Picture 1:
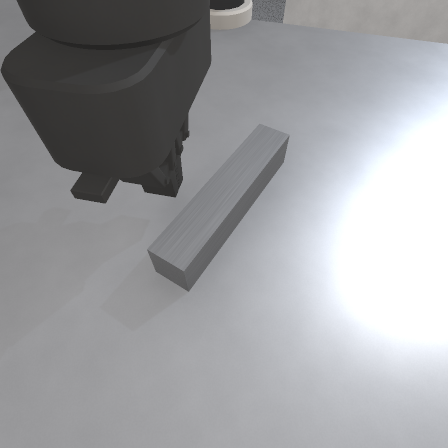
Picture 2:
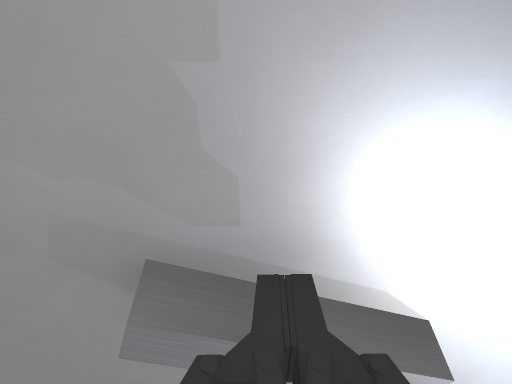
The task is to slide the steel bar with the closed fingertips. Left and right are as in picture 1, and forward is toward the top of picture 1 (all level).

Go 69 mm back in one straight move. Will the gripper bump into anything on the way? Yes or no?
Yes
